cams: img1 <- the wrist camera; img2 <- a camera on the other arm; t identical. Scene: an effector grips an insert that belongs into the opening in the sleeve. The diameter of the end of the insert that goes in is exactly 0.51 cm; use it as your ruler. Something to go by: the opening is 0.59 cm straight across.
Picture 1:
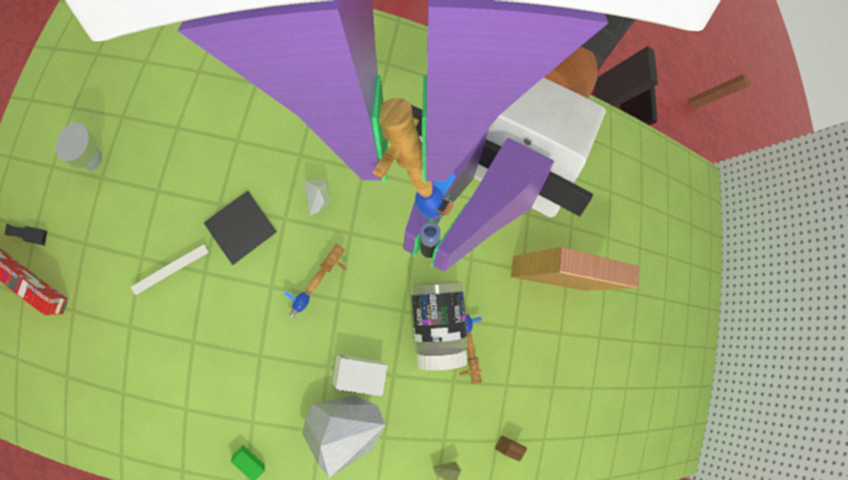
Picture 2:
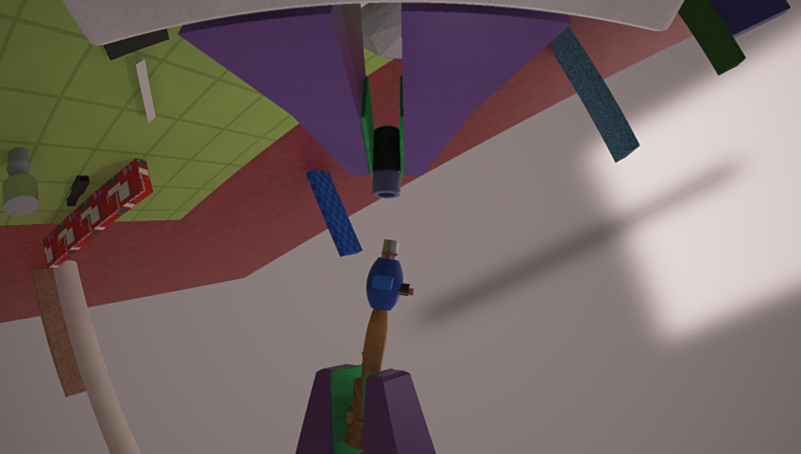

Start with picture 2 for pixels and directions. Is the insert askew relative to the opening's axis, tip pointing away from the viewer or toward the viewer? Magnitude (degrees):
Toward, 7°

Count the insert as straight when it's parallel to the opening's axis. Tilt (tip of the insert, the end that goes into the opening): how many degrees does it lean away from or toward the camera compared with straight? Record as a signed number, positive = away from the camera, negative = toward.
-7°

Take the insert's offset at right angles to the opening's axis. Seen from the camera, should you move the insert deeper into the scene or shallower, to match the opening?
Deeper
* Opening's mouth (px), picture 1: (430, 231)
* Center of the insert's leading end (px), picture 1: (436, 216)
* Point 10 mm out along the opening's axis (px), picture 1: (430, 221)
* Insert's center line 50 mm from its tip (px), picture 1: (410, 153)
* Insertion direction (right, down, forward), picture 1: [-0.02, 0.39, 0.92]
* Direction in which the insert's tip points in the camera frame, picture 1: [0.17, 0.36, 0.92]
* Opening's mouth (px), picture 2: (386, 195)
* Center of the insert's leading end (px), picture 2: (391, 240)
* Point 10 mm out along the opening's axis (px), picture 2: (385, 224)
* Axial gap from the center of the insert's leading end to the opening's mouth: 16 mm
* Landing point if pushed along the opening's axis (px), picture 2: (392, 194)
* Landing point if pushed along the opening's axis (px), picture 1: (435, 231)

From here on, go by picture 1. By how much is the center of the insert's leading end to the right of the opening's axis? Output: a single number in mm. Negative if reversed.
2

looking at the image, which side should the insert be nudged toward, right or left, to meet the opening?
left
